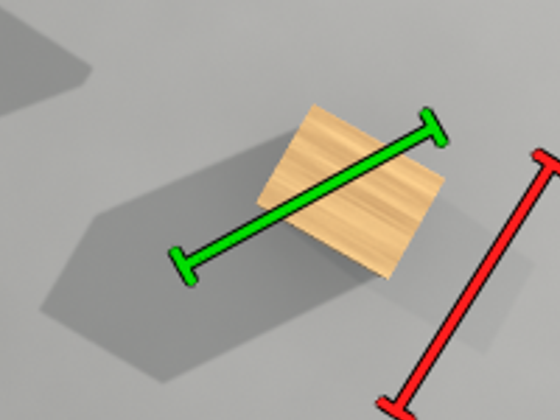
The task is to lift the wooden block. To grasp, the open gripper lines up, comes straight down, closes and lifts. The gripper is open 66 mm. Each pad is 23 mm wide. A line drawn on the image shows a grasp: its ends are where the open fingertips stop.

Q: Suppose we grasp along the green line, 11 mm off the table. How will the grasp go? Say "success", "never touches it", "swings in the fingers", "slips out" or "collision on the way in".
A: success
